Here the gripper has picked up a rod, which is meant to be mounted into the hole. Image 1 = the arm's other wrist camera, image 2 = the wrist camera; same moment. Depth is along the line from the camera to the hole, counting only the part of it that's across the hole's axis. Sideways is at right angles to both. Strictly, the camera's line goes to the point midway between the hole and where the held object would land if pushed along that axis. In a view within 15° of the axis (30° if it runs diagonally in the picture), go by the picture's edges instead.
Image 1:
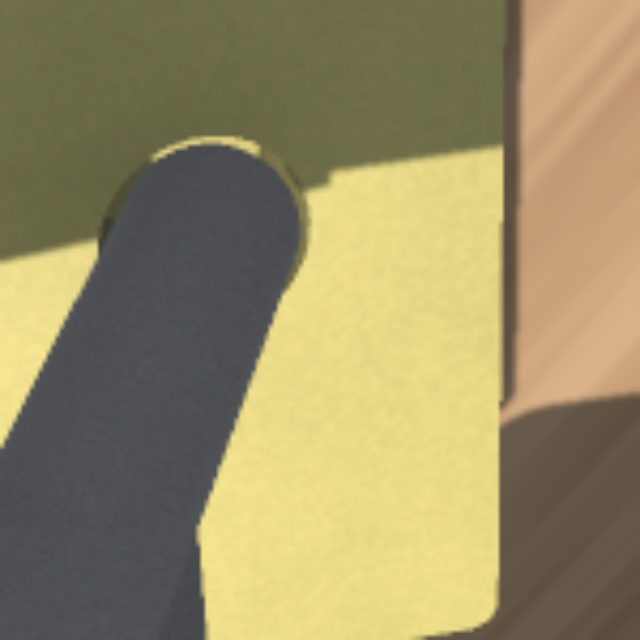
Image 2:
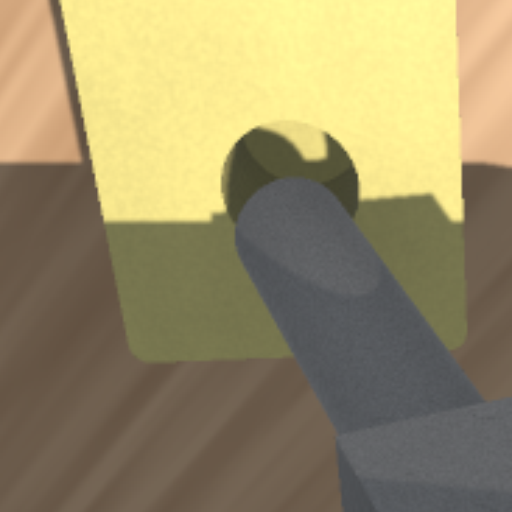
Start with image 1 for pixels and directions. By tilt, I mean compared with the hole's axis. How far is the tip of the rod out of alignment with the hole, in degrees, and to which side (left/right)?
18 degrees, right
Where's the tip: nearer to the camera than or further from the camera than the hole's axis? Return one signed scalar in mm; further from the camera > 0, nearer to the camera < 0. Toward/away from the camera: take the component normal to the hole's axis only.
-3
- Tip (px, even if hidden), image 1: [212, 225]
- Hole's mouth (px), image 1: [204, 240]
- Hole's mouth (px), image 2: [290, 189]
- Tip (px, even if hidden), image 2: [289, 230]
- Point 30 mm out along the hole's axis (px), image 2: [268, 303]
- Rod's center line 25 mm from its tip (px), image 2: [348, 322]
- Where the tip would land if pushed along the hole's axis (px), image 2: [292, 214]
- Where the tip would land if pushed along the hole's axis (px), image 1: [203, 201]
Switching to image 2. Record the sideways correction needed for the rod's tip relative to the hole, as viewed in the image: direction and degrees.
Right, 19°
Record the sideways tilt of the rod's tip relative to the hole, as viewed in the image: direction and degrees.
Left, 19°
